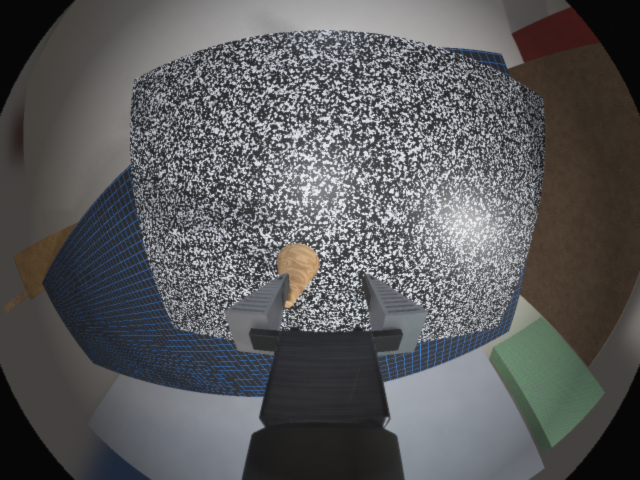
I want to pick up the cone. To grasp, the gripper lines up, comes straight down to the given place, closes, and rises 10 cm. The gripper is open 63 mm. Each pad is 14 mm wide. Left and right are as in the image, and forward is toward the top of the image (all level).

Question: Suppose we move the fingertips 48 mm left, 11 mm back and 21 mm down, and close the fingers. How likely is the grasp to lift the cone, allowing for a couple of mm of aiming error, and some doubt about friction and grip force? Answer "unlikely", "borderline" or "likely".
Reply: unlikely

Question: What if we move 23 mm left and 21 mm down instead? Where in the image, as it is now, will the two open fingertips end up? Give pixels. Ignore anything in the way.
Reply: (269, 267) and (335, 268)

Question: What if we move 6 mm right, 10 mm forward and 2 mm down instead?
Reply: (295, 269) and (370, 269)
